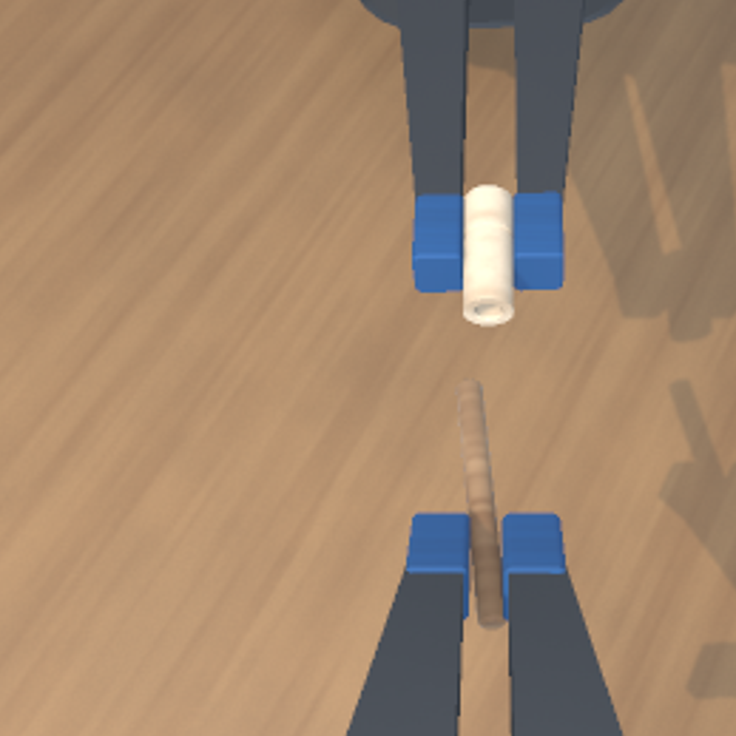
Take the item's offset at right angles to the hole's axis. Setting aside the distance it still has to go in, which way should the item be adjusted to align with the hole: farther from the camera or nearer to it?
Nearer
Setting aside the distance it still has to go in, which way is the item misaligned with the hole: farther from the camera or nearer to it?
Farther
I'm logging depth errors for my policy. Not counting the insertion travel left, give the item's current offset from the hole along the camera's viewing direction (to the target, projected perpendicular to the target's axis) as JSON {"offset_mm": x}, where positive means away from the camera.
{"offset_mm": 1.8}
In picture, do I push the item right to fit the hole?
Yes
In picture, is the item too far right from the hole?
No
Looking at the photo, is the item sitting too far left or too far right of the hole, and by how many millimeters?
Too far left, 3.2 mm
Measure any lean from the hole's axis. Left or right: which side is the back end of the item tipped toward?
Right
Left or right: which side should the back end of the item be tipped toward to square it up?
Left
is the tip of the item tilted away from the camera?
yes
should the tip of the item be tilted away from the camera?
no
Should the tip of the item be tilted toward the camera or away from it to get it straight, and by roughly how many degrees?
Toward the camera, 9°
